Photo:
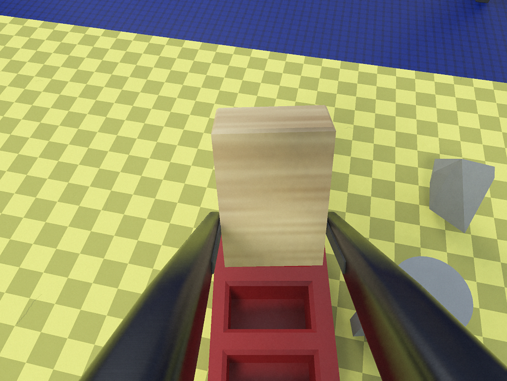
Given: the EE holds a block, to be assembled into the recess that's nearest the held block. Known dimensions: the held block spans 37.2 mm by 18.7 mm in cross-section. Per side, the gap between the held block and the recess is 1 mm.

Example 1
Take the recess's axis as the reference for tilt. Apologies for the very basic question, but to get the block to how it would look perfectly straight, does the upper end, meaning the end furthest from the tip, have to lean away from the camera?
No

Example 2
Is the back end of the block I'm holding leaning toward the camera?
No.

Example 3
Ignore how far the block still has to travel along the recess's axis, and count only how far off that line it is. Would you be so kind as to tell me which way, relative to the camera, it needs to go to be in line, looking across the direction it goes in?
Toward the camera

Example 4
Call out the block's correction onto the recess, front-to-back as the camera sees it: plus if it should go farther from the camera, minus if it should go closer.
-9.9 mm

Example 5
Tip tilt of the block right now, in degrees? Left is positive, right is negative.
-5°

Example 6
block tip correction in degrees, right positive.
-5

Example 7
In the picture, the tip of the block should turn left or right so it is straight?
left

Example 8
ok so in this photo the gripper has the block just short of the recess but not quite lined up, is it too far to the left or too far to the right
too far to the left

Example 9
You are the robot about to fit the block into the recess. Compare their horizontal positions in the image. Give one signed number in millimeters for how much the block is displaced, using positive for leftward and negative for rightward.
+1.2 mm

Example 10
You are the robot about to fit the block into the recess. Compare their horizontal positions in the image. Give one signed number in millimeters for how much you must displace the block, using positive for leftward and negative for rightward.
-1.2 mm
